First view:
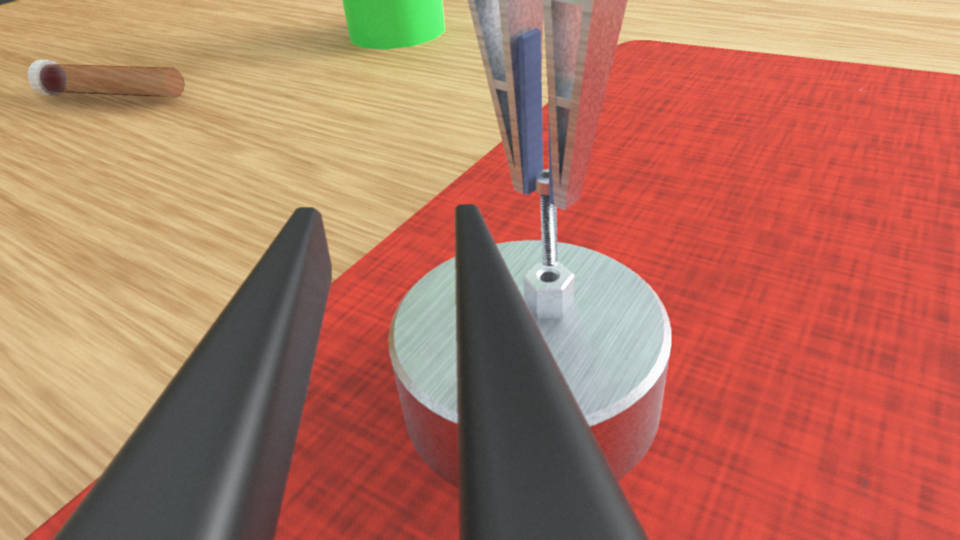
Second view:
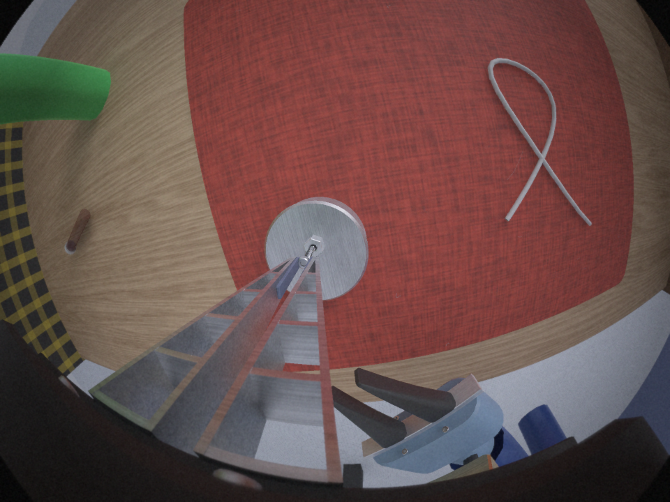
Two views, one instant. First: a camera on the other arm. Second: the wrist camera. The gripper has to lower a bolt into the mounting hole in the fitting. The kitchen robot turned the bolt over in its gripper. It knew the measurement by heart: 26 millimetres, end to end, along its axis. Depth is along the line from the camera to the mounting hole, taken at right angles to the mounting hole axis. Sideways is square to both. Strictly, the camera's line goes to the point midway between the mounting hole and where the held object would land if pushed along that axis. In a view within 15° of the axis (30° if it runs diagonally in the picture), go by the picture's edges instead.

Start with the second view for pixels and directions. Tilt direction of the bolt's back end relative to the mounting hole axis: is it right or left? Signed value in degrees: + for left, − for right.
0.1
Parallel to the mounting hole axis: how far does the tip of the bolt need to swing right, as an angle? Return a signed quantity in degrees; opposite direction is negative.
-0.1
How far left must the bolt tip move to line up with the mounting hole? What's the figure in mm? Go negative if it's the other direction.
0
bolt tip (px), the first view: (549,262)
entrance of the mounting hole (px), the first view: (548,275)
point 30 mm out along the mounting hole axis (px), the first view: (547,174)
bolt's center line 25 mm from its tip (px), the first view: (547,178)
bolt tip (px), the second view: (312,248)
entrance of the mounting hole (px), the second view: (313,248)
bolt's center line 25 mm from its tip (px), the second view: (303,263)
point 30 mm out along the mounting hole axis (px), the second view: (303,264)
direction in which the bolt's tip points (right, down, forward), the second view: [0.09, -0.31, 0.95]
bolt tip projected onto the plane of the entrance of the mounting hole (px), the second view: (313,247)
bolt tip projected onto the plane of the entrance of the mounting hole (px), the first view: (550,273)
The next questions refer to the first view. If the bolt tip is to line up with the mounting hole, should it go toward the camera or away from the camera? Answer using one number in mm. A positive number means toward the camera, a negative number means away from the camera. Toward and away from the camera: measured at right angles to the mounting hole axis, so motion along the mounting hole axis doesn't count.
1
